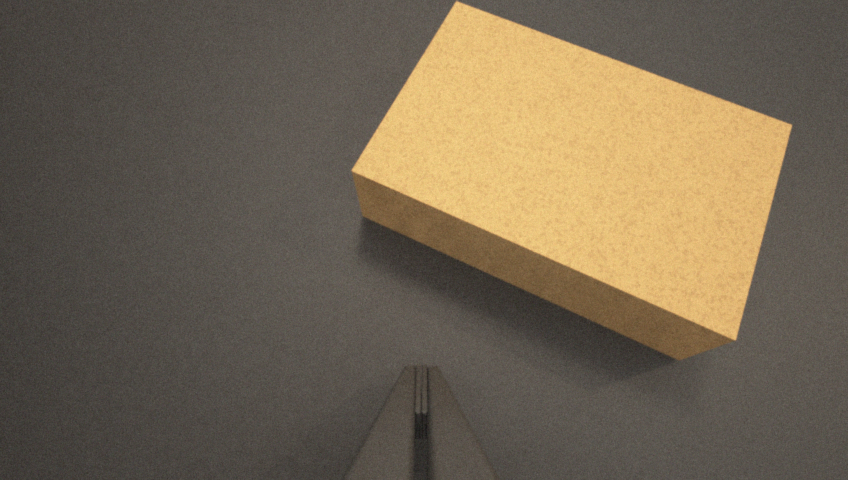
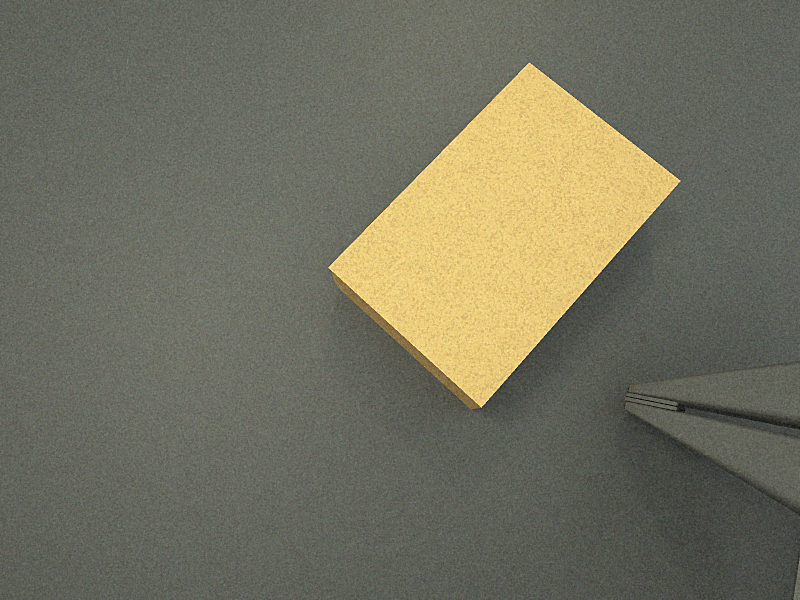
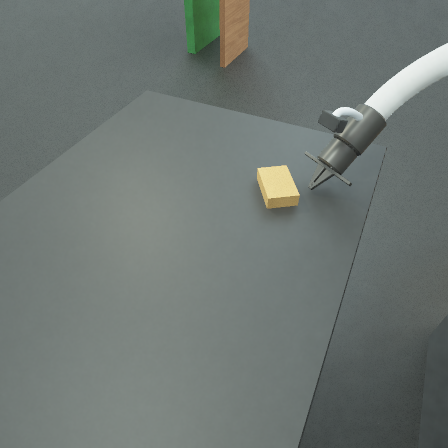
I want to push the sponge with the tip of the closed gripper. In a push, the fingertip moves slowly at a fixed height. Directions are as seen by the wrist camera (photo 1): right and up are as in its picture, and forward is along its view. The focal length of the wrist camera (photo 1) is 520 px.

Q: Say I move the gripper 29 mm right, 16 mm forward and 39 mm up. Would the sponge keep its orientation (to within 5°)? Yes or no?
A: Yes
